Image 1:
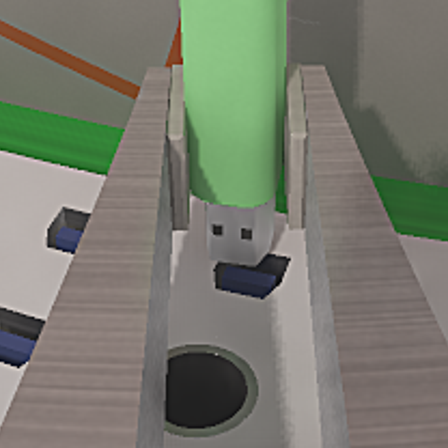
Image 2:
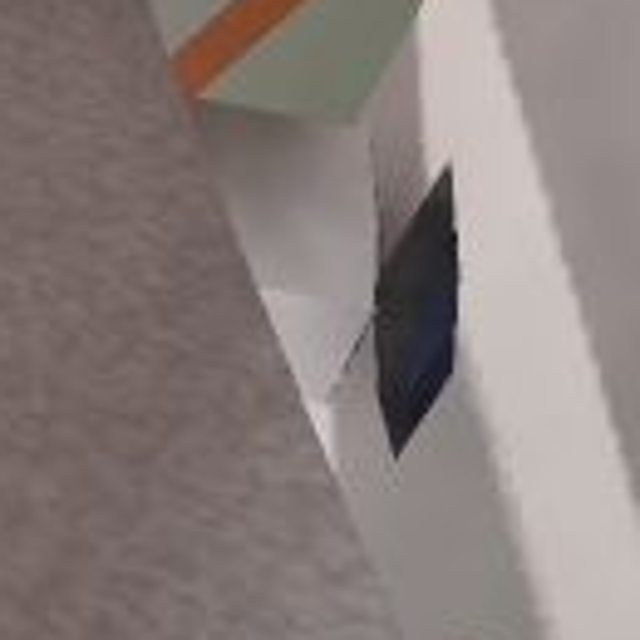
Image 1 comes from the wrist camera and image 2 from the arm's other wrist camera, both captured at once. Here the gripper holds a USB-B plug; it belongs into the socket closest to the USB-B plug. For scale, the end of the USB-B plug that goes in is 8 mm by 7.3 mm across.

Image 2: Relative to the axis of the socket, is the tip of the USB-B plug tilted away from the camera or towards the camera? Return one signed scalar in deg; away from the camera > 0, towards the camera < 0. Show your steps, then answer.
Tip at (348,277)
10 mm back along its center line: (91,228)
If it were straight, that would be at (91,228)
The difference has a component of 0.0 px towards the camera
At about 5.88 px/mm, that's 0.0 / 5.88 = 0.0 mm
Its rear end leans asin(0.0 / 10) = 0° that way
Answer: 0
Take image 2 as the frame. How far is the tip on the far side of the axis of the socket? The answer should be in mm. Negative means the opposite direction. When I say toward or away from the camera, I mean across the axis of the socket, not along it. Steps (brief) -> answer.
Image 2: tip at (348,277), socket at (416,317)
Image 1: tip at (238,245), socket at (248,272)
Let g be the gap along the axis, d the offset away from image 2's camera, and s the offset downward in image 2
s ≈ -1.0 mm
In image 2 it looks 2.7 mm out along the axis: 0.95 g + 0.32 d = 2.7
In image 1 it looks -1.3 mm across the axis (right is positive): -0.61 d - 0.79 s = -1.3
Solving: g = 1.7 mm, d = 3.4 mm
Answer: +3.4
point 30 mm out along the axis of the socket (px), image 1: (247,78)
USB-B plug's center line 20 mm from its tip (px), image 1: (236,121)
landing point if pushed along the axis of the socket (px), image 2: (392,285)
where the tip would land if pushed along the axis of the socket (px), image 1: (238,255)
